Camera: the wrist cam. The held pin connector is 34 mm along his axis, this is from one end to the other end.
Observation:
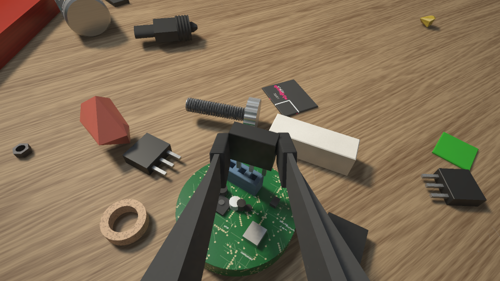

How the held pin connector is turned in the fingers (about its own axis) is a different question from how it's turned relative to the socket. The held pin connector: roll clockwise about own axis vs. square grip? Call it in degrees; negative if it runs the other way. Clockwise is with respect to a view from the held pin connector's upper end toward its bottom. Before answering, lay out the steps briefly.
Across its bottom, its midline runs from (237, 166) to (265, 174)
Square in the fingers, that would run from (236, 170) to (266, 170)
So it's rolled about 18° clockwise
Final answer: 18
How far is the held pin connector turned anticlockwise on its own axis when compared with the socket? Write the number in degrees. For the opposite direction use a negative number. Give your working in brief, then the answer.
Across its bottom, its midline runs from (237, 166) to (265, 174)
Matched to the socket, that would run from (238, 163) to (264, 177)
So it's rolled about 14° anticlockwise
Final answer: 14
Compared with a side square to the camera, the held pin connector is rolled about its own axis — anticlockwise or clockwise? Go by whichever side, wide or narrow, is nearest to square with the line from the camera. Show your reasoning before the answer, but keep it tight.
Across its bottom, its midline runs from (237, 166) to (265, 174)
Square to the camera, that would run from (236, 169) to (266, 171)
So it's rolled about 14° clockwise
Final answer: Clockwise
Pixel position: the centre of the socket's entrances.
(242, 170)
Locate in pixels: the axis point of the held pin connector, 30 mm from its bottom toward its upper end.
(253, 138)
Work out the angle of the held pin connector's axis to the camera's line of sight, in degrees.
34 deg
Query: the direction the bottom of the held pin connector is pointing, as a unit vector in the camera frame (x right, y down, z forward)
[-0.04, 0.64, 0.77]
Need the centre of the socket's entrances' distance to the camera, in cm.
17.4 cm
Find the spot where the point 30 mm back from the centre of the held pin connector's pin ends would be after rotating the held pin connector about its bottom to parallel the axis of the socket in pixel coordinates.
(254, 137)
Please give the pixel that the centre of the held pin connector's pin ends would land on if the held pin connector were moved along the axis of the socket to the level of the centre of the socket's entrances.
(251, 174)
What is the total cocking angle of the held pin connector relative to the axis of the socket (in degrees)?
1 deg
